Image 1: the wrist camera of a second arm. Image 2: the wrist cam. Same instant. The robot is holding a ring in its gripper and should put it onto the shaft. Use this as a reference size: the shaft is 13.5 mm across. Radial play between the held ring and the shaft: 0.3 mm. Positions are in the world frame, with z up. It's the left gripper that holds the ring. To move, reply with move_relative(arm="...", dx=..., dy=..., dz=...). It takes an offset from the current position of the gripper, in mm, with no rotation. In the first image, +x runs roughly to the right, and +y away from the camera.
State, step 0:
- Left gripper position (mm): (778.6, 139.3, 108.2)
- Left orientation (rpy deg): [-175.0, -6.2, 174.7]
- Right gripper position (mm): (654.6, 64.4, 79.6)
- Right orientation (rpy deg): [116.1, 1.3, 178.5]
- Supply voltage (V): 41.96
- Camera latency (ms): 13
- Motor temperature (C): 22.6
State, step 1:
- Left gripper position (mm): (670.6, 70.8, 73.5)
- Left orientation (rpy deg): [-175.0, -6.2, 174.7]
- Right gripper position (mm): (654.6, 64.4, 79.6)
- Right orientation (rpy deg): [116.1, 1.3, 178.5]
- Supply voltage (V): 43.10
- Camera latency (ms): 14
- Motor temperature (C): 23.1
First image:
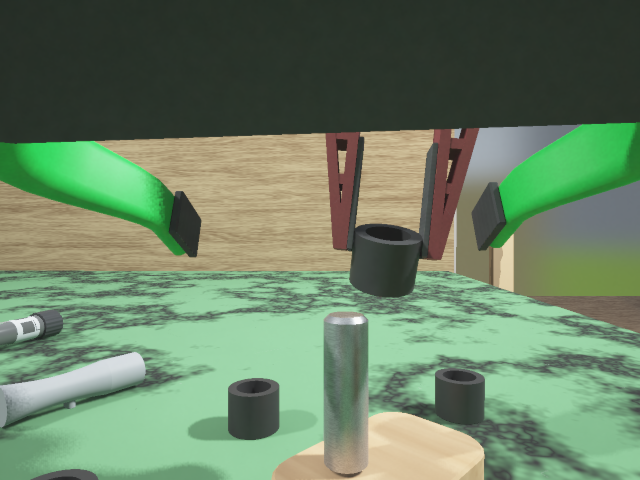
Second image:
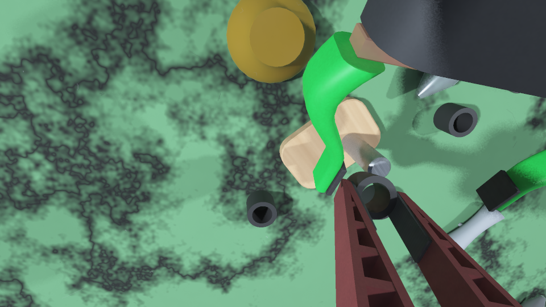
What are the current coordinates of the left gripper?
(670.6, 70.8, 73.5)
